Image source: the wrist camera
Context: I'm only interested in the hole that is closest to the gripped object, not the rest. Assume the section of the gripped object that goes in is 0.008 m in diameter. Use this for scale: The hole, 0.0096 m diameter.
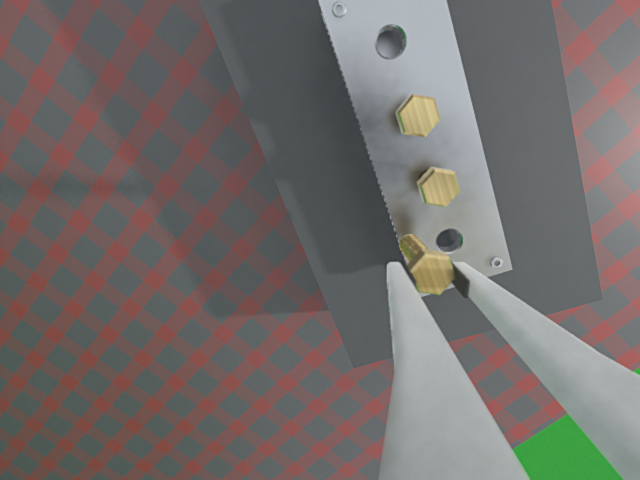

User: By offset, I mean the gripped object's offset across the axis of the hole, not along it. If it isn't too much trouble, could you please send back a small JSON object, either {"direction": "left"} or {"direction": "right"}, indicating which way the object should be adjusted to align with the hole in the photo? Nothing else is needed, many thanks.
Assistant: {"direction": "right"}

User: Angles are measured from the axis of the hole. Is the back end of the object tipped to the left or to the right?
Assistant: right

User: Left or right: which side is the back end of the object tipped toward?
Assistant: Right

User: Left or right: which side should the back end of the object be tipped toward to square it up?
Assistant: Left

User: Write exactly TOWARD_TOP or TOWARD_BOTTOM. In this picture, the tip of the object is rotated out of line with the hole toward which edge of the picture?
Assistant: TOWARD_BOTTOM

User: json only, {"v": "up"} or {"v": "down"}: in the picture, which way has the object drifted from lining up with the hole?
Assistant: {"v": "up"}

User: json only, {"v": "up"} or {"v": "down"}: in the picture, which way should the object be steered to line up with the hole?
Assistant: {"v": "down"}
